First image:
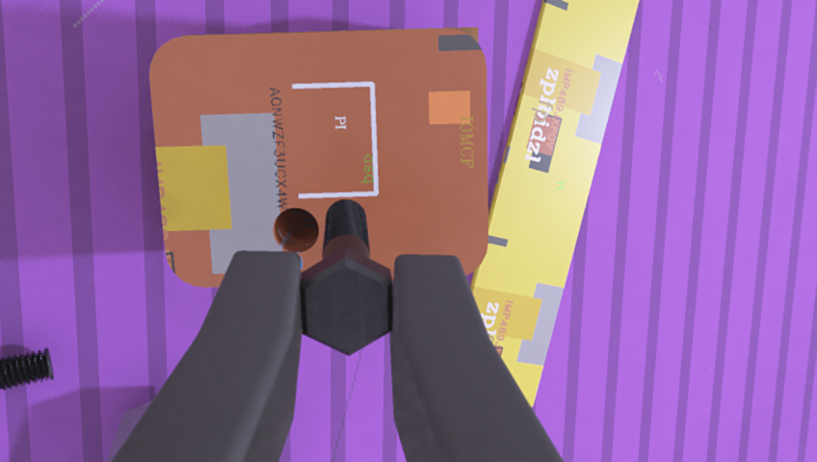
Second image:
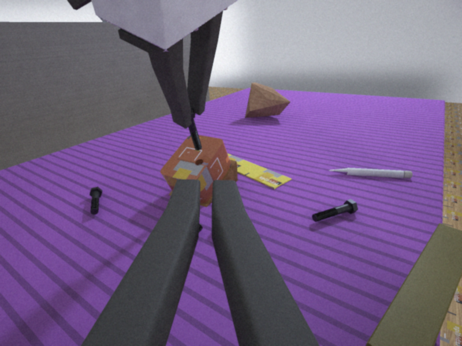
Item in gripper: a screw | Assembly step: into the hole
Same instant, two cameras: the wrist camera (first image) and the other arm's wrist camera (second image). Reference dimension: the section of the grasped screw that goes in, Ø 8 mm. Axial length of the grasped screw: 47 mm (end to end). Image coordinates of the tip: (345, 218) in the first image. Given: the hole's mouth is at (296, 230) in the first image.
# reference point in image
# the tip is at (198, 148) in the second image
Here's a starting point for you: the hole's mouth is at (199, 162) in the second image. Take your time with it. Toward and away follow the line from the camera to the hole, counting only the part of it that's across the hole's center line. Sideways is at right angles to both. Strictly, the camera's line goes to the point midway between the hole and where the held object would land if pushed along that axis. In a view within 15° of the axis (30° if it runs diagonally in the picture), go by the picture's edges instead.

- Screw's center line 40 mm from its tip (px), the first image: (346, 291)
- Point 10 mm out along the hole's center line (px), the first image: (289, 240)
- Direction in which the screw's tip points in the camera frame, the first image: [-0.08, -0.28, 0.96]
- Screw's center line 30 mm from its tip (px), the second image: (191, 125)
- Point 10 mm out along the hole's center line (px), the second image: (196, 155)
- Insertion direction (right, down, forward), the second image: [0.26, 0.66, 0.70]
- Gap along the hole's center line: 9.8 mm
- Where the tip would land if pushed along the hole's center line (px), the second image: (201, 154)
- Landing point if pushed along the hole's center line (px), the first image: (348, 210)

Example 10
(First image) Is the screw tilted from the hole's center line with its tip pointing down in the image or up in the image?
Up

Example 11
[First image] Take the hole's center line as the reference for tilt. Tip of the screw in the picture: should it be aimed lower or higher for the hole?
lower

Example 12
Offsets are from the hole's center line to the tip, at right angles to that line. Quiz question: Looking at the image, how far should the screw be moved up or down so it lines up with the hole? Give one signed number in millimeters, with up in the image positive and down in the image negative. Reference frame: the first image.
-4.2 mm

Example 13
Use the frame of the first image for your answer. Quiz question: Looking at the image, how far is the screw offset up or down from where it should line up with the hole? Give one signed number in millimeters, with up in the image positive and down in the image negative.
+4.2 mm

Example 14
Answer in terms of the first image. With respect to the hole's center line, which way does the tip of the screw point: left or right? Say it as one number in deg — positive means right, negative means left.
-3

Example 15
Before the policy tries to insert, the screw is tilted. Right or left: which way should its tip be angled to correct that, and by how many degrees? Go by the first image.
Right, 3 degrees
